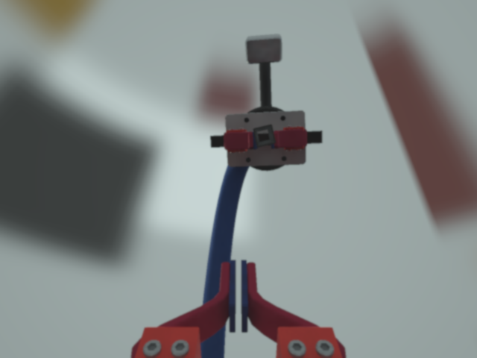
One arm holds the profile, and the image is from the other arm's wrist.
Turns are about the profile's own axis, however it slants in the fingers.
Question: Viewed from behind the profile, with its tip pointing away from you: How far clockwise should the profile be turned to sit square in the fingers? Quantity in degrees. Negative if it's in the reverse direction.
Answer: -10.6

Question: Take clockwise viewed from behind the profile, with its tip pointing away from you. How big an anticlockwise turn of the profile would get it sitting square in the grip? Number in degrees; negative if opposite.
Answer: 10.6

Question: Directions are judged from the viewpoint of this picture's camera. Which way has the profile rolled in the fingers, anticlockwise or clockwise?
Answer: anticlockwise
